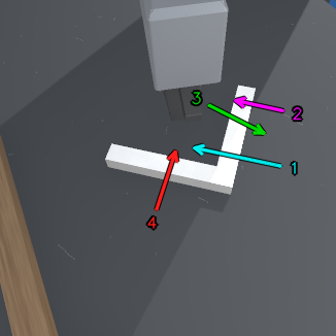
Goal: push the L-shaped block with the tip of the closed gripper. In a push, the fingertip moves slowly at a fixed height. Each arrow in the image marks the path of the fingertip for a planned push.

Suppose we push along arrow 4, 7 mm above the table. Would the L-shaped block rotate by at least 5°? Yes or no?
Yes
